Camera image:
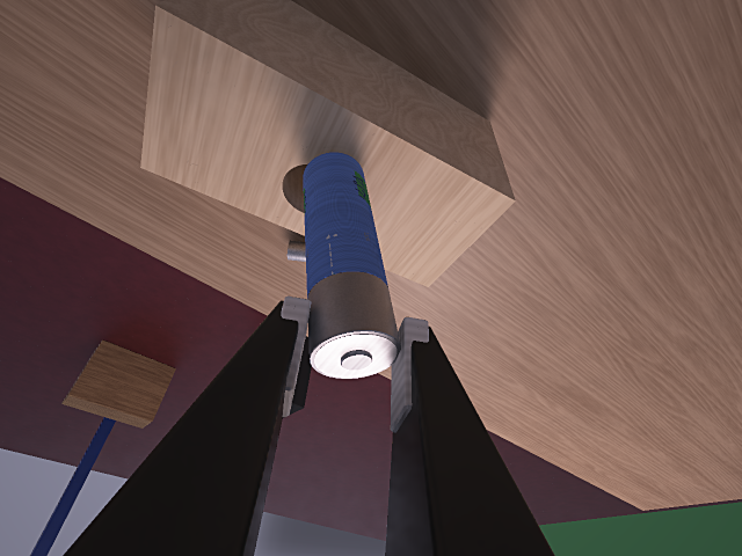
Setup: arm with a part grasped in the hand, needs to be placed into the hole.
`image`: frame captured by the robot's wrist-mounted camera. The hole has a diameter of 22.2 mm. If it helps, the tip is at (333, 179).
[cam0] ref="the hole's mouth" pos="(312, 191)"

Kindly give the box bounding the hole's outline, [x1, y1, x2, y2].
[282, 164, 342, 215]

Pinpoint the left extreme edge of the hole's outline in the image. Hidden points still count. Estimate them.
(282, 182)

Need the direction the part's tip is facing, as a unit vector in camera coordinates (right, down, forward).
[-0.14, -0.75, 0.65]

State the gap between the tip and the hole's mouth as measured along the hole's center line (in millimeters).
3.0 mm

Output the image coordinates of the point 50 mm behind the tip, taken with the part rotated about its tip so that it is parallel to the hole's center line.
(309, 288)

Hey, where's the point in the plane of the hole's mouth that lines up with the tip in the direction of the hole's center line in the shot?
(334, 174)

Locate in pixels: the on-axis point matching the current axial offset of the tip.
(311, 196)

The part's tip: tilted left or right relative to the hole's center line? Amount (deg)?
Left, 11°

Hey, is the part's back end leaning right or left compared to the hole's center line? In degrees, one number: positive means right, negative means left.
11

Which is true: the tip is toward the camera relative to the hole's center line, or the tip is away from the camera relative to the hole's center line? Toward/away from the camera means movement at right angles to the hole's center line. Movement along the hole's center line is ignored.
Toward

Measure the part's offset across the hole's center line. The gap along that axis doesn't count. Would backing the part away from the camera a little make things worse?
No

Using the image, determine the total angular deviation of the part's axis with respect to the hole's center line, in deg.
11°
